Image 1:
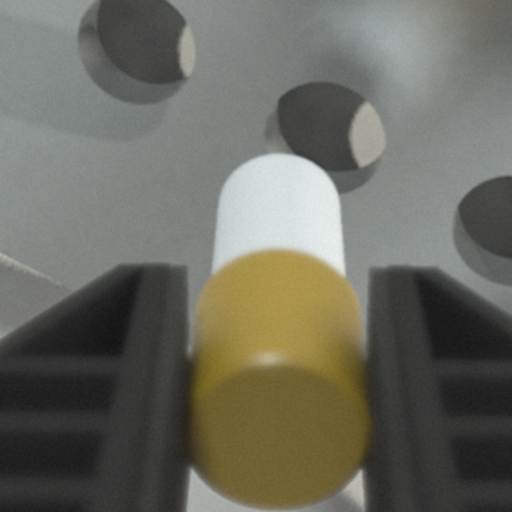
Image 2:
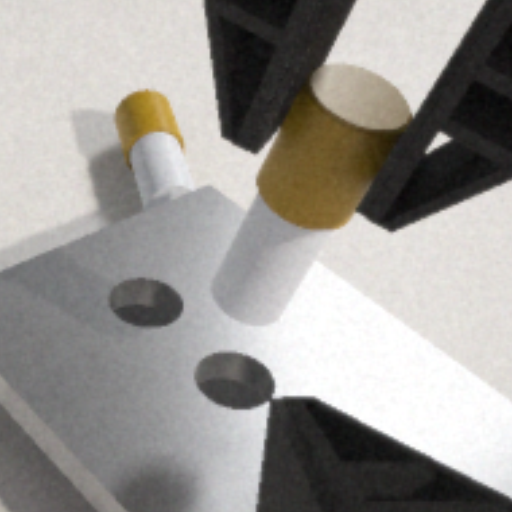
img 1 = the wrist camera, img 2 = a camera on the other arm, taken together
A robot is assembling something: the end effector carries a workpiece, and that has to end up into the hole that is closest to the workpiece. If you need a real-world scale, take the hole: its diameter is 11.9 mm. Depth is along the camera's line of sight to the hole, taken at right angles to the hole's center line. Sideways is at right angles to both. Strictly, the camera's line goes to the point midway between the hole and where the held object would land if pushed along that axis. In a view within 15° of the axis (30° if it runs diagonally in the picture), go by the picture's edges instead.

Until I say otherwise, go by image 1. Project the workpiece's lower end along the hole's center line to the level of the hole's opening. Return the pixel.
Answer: [313, 140]
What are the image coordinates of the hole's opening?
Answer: [324, 139]
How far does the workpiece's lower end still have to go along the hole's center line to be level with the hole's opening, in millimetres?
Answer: 16 mm
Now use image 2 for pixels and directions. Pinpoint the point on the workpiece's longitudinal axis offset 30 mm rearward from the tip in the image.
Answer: [343, 125]
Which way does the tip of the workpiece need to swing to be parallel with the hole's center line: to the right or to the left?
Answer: Right
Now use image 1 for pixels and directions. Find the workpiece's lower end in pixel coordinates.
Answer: [279, 209]
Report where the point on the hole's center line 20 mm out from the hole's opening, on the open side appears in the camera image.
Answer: [281, 228]
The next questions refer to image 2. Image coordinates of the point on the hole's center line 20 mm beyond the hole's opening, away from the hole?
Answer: [261, 275]
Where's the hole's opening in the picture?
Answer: [234, 379]
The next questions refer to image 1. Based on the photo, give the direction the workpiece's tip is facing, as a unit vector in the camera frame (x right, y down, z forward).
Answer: [0.00, -0.41, 0.91]
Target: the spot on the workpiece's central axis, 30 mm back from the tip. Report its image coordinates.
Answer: [277, 401]
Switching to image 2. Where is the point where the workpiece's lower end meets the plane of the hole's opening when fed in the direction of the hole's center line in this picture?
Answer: [227, 377]
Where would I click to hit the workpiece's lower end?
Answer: [247, 296]
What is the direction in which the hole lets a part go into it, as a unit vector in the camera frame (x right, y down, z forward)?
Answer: [-0.04, 0.73, 0.68]
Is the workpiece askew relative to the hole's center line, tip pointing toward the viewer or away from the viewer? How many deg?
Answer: Away, 4°
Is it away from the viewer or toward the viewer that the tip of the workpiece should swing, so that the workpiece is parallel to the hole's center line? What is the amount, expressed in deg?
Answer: Toward, 4°
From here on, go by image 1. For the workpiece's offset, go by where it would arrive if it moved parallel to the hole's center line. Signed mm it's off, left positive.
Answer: 1 mm
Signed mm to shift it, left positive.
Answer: -1 mm
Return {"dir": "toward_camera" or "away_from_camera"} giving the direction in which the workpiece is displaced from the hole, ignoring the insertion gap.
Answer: {"dir": "away_from_camera"}
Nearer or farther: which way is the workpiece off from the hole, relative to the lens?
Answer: Farther
